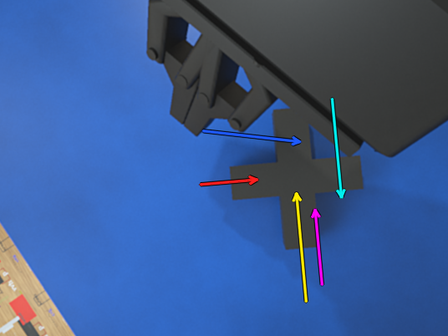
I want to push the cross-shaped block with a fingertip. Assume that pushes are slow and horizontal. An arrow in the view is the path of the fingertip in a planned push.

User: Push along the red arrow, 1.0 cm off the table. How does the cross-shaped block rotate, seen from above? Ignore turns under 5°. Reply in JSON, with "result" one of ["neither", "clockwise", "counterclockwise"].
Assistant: {"result": "neither"}
